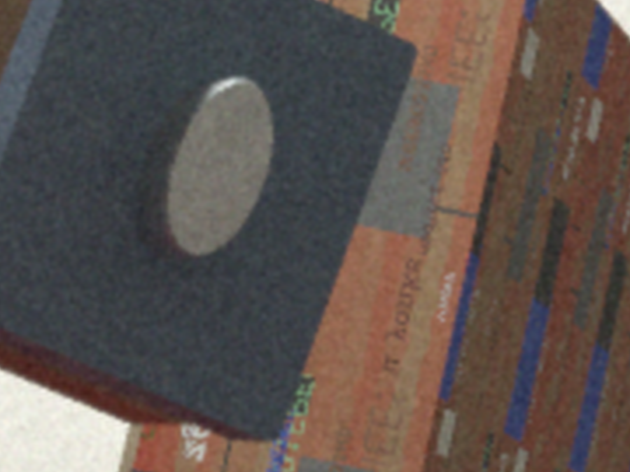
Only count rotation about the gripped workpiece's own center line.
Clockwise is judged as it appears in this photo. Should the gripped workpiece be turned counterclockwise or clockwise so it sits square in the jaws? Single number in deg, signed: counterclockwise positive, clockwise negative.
-24
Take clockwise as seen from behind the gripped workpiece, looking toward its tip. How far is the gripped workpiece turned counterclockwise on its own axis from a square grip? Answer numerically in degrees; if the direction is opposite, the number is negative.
-24
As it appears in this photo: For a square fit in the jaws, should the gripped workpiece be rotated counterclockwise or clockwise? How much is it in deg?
clockwise, 24 deg
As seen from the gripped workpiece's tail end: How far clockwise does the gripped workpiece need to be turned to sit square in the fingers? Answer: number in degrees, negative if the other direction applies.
-24
